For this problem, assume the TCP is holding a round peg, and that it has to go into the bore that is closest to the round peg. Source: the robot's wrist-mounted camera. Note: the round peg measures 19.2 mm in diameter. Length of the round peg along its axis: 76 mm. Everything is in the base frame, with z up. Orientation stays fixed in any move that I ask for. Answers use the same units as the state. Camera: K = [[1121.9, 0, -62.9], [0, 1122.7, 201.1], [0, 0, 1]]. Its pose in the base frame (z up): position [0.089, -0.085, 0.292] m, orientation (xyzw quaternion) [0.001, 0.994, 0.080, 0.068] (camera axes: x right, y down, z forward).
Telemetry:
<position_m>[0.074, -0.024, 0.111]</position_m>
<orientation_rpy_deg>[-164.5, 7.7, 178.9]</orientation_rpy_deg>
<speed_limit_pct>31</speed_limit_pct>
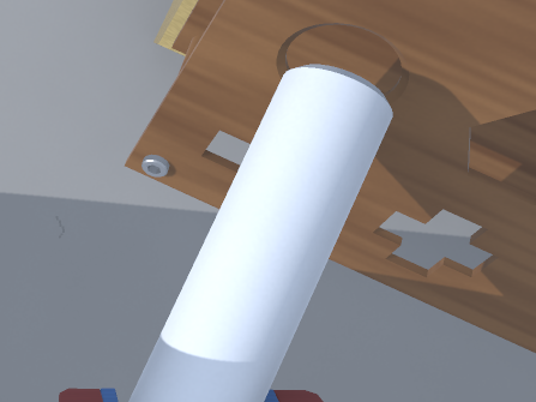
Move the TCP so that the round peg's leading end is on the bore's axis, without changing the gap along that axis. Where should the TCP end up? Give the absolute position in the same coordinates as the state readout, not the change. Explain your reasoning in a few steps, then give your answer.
Now at [0.074, -0.024, 0.111]
Move by [0.001, 0.000, -0.001]
x: 0.074 + 0.001 = 0.075
y: -0.024 + 0.000 = -0.024
z: 0.111 - 0.001 = 0.110
Answer: [0.075, -0.024, 0.110]
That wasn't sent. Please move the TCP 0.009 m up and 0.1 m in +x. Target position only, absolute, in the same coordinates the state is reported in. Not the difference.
[0.174, -0.024, 0.120]
